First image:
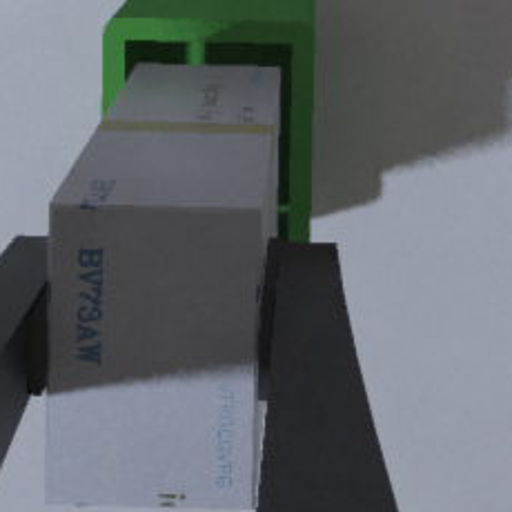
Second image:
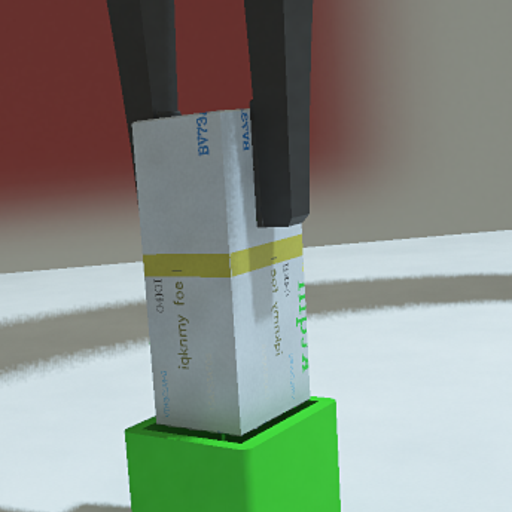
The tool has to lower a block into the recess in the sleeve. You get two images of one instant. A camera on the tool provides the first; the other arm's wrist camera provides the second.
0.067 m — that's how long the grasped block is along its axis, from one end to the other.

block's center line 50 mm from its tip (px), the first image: (170, 294)
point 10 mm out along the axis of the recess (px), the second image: (228, 372)
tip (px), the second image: (234, 412)
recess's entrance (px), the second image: (231, 414)
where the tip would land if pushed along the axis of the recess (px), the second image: (234, 413)
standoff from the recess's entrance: 0.2 mm
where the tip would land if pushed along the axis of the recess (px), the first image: (207, 166)
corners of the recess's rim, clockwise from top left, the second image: (141, 429), (223, 391), (319, 401), (241, 443)

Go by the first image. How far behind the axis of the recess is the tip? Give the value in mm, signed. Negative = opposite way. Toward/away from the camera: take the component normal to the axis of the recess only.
1.5

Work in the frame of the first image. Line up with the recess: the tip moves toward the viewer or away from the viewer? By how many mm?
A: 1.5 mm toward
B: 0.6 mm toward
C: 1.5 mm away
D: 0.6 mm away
A
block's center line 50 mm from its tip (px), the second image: (220, 191)
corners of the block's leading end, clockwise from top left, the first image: (140, 65), (277, 68), (273, 266), (136, 263)
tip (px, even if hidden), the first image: (207, 166)
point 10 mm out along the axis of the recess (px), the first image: (200, 175)
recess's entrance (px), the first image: (206, 155)
